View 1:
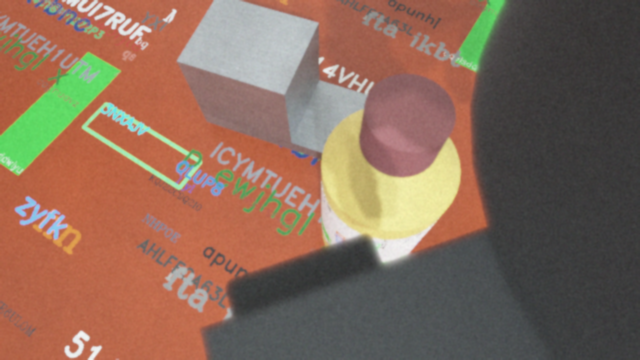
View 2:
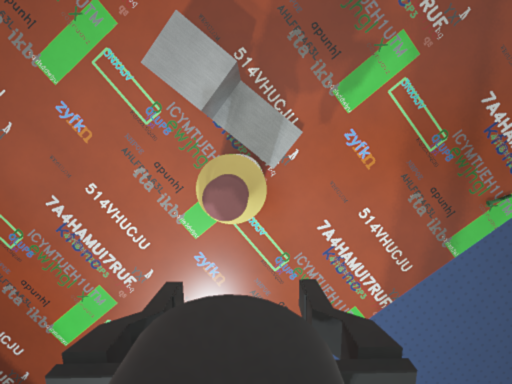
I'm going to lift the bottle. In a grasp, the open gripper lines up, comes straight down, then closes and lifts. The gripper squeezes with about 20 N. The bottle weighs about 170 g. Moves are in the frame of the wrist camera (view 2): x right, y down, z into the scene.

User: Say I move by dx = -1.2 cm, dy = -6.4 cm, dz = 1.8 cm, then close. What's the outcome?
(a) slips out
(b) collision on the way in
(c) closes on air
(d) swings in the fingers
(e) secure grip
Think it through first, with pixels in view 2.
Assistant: Open fingertips: (175, 190) and (277, 188)
Their height above the table: 10.8 cm
Way in: clear.
The fingers overlap it by 1.9 cm from their tips.
Width at the pads: 2.7 cm
Once gripped, the pads press on it head-on.
Weight: about 170 g
Center of mass: (235, 184), 0.3 cm horizontally from the middle of where it's gripped
The pads can hold that.
Answer: e
